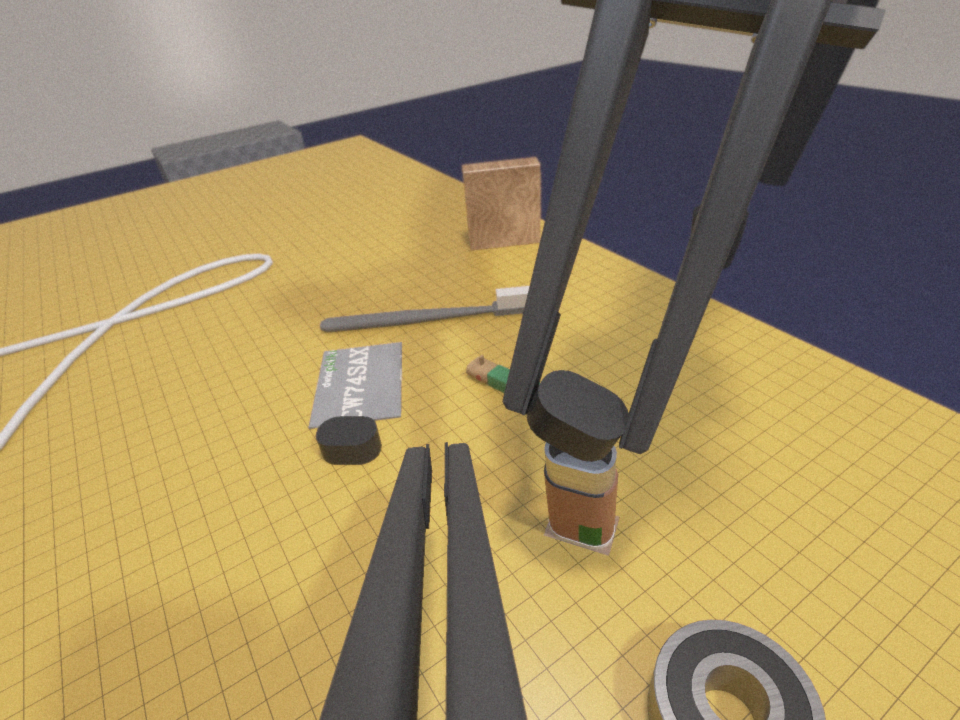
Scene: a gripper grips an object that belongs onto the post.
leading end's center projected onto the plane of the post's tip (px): (570, 447)
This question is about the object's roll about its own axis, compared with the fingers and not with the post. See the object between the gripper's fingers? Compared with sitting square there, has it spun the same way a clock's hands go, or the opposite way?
It has spun the same way as a clock's hands, by 4°.
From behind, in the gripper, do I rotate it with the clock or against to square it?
against
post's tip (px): (580, 450)
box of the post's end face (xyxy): [544, 429, 616, 473]
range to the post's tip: 18.4 cm
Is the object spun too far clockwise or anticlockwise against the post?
clockwise
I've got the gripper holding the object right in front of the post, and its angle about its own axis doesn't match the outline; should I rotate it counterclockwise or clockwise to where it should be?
Rotate it 4° counterclockwise.
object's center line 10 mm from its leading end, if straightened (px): (568, 407)
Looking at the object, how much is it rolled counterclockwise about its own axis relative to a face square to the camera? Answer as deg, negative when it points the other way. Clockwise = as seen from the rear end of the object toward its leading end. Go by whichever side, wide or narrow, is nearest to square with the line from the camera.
+4
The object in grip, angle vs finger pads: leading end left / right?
left
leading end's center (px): (569, 427)
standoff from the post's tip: 11.1 mm
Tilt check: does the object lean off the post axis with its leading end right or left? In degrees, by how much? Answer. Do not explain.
left, 20°
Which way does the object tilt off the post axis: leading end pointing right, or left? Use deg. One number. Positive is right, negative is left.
-20
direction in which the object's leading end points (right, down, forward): [-0.20, 0.62, 0.76]
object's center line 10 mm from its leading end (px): (580, 409)
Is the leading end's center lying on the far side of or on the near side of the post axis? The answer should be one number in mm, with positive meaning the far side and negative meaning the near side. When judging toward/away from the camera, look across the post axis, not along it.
+1.2
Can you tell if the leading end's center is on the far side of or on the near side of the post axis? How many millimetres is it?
far side, 1.2 mm
